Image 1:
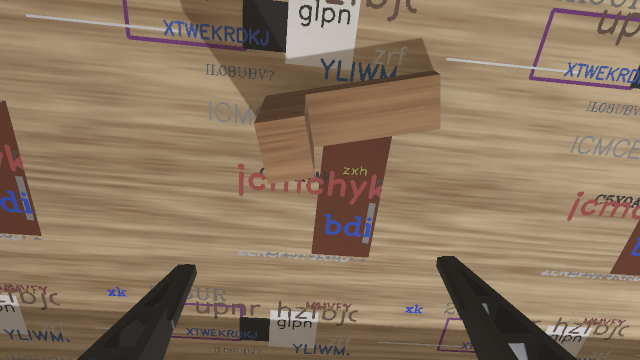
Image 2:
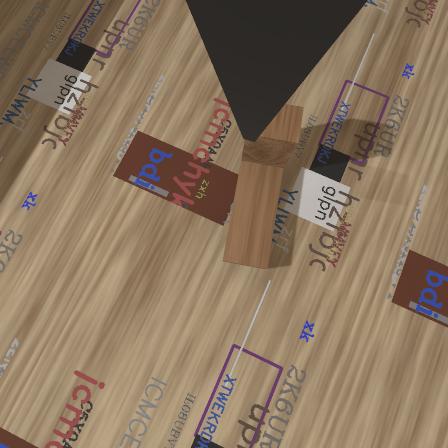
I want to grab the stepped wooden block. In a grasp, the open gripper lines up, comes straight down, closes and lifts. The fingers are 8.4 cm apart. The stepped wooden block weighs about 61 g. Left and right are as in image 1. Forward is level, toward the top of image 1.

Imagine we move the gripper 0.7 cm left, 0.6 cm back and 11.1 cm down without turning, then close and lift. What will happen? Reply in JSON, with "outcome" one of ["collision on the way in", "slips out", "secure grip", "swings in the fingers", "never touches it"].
{"outcome": "secure grip"}

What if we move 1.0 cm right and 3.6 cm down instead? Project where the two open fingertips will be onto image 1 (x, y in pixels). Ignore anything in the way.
[241, 214] and [434, 209]

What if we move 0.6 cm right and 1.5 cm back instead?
[218, 301] and [446, 294]

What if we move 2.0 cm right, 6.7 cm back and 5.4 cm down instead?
[275, 300] and [425, 295]

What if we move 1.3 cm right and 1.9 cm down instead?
[243, 236] and [455, 230]

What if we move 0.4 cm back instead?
[198, 277] and [434, 270]

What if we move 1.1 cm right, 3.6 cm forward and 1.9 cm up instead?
[201, 206] and [517, 197]

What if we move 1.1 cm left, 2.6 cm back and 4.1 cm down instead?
[202, 256] and [379, 251]

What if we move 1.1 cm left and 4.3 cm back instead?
[184, 354] and [395, 346]
